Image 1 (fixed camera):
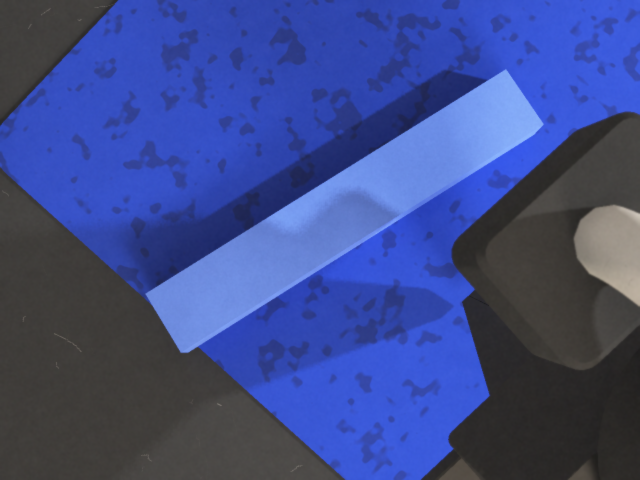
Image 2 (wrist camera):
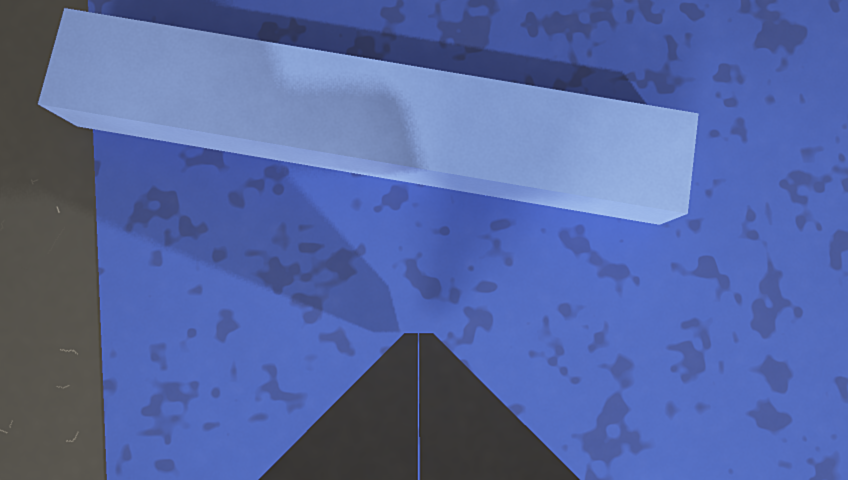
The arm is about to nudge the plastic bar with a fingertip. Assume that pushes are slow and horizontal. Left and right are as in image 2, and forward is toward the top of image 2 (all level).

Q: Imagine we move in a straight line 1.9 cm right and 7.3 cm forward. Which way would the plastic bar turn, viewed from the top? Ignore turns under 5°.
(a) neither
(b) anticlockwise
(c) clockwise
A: b

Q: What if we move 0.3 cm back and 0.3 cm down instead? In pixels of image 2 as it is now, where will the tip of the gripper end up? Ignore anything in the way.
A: [418, 359]

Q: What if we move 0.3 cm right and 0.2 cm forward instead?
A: [431, 341]
